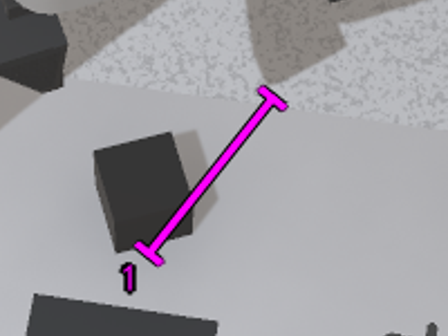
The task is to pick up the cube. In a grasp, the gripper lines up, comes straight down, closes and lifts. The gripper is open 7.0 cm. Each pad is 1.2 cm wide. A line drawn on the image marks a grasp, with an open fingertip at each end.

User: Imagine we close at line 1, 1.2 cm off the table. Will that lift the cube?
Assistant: No.
